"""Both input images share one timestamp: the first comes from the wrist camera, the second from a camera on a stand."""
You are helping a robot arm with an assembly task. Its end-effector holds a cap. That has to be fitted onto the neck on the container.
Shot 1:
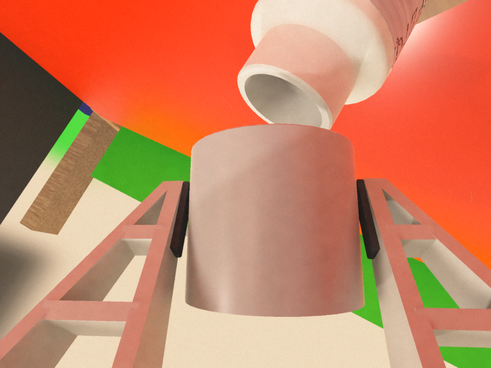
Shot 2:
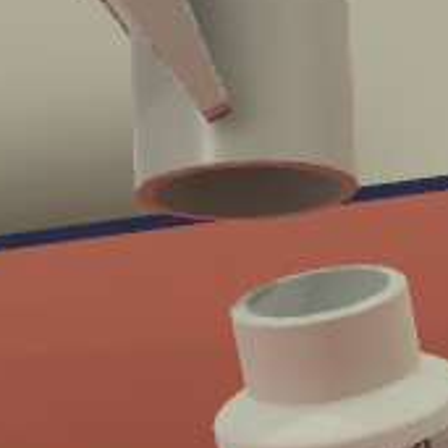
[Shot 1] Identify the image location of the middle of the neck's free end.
(281, 106)
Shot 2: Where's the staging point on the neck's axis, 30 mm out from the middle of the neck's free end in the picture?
(281, 112)
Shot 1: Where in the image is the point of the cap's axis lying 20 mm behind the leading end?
(272, 244)
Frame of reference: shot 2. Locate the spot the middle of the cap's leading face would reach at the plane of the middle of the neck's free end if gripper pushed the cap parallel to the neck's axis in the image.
(267, 290)
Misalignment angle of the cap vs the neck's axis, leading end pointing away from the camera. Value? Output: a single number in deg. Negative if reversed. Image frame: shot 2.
-29
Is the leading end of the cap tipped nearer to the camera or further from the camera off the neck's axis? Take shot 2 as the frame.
Nearer
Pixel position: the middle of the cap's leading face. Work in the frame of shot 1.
(270, 154)
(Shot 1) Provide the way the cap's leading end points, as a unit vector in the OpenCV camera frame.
[0.01, -0.98, 0.21]
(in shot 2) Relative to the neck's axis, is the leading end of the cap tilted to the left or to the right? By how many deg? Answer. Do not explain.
8 degrees left
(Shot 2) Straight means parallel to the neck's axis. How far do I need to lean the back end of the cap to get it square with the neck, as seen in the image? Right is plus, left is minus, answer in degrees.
-8°
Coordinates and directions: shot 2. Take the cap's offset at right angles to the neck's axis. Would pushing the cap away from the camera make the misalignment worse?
Yes
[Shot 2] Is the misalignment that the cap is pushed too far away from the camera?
Yes
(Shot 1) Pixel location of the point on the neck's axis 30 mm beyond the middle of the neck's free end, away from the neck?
(223, 200)
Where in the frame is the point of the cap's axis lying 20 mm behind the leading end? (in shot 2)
(242, 73)
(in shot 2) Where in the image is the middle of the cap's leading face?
(247, 192)
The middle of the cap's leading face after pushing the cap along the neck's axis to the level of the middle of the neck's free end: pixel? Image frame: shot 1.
(305, 97)
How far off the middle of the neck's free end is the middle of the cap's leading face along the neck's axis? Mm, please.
16.7 mm
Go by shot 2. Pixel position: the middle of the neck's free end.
(317, 292)
